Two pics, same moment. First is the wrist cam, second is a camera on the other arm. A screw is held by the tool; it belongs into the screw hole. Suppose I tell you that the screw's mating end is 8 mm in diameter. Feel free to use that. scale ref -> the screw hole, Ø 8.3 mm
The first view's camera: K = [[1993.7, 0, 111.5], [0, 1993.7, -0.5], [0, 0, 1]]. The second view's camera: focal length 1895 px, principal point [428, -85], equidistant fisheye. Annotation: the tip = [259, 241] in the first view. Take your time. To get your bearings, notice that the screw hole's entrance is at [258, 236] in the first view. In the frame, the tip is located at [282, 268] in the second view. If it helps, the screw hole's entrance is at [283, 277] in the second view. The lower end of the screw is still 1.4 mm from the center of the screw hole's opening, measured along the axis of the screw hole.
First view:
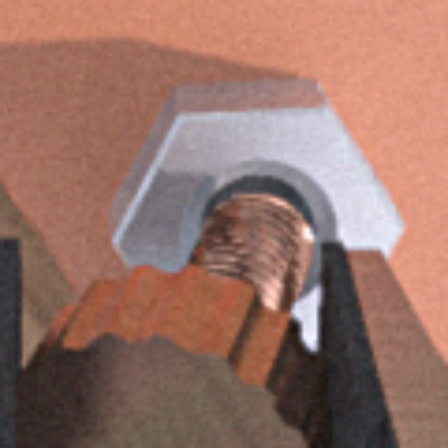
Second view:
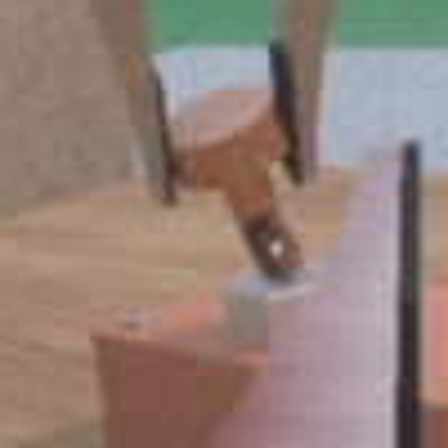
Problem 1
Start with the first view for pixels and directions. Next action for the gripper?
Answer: Tilt the screw's tail end 18.7° right and 6.8° to the near side, pivoting on its tip. Then guide it straight in.
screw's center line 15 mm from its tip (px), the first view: [210, 351]
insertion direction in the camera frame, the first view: [-0.01, -0.18, 0.98]
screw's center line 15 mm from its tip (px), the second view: [248, 191]
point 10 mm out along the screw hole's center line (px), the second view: [276, 217]
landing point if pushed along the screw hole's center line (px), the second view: [283, 277]
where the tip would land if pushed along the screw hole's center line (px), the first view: [258, 235]
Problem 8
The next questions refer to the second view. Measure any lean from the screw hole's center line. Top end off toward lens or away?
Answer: toward
